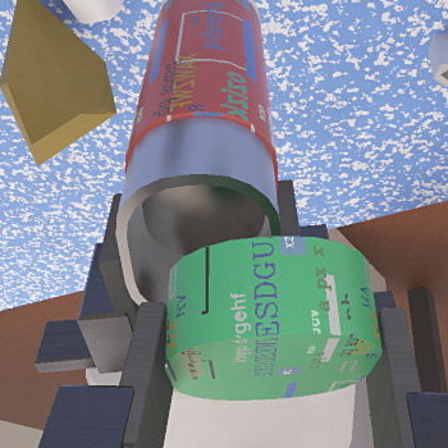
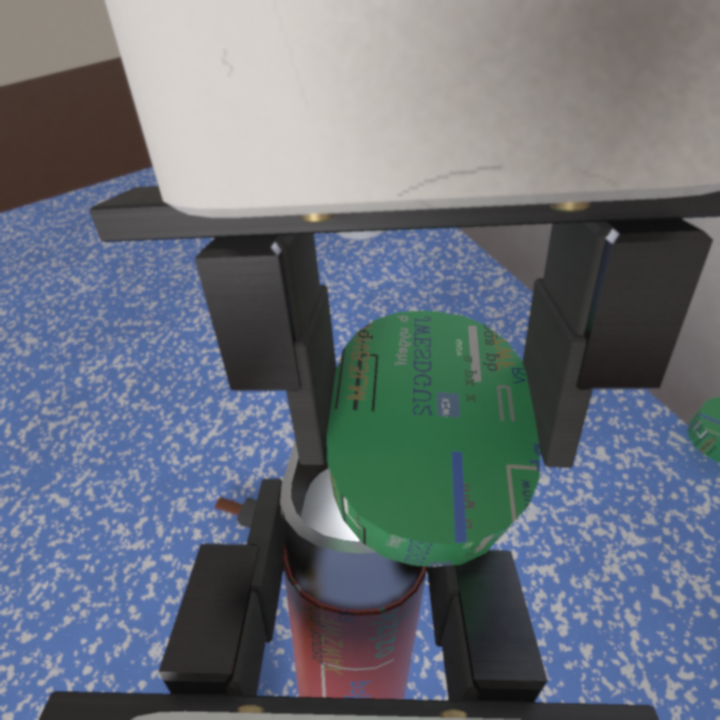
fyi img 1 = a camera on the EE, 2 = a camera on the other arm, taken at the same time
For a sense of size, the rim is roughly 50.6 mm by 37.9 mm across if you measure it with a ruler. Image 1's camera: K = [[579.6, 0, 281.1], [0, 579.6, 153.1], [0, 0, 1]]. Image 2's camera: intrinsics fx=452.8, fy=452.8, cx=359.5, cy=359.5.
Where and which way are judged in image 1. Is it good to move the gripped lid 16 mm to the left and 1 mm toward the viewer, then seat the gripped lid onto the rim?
No. Swing the gripped lid's rear end 21° toward the viewer, pivoting on its leading end. Then make that move, and push it straight on.
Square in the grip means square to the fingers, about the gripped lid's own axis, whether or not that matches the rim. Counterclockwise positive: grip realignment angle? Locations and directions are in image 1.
+2°
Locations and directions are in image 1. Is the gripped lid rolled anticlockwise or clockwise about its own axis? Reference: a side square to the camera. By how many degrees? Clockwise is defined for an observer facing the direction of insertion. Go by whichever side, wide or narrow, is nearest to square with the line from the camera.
clockwise, 3°
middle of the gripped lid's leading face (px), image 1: [268, 288]
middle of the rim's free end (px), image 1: [201, 257]
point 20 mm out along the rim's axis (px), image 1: [198, 326]
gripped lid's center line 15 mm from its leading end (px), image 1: [271, 355]
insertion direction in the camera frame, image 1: [-0.08, -0.58, 0.81]
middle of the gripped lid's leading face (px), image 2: [422, 445]
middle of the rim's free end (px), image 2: [359, 466]
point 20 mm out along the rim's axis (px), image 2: [361, 407]
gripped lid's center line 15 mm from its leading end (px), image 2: [429, 415]
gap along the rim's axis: 10 mm
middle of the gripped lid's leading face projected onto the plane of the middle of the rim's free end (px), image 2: [419, 473]
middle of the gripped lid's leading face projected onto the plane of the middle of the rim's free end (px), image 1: [265, 257]
